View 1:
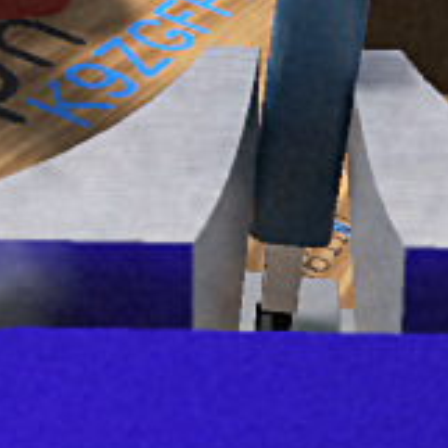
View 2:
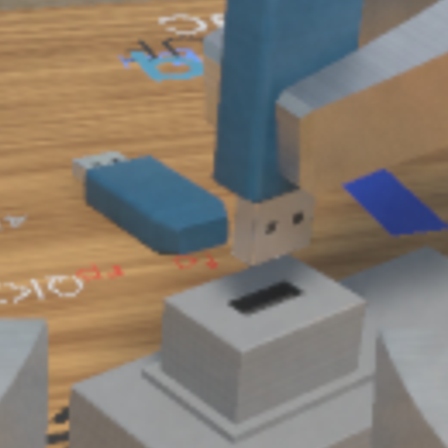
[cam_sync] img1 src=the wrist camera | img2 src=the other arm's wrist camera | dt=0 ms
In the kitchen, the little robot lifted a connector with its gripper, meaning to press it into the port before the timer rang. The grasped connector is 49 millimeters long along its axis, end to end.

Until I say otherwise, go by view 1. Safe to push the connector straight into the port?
Yes. It's lined up and straight, so slide it straight in.
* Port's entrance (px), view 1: [272, 334]
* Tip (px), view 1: [279, 282]
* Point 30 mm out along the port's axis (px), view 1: [301, 134]
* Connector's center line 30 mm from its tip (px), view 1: [309, 74]
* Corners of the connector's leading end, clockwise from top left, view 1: [263, 251], [298, 254], [296, 314], [259, 311]
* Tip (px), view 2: [271, 250]
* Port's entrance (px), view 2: [266, 298]
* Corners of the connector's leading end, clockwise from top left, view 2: [230, 255], [290, 234], [310, 246], [250, 268]
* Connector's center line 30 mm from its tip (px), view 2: [289, 61]
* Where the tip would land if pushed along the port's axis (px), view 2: [266, 298]
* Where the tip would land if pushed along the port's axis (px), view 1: [272, 333]
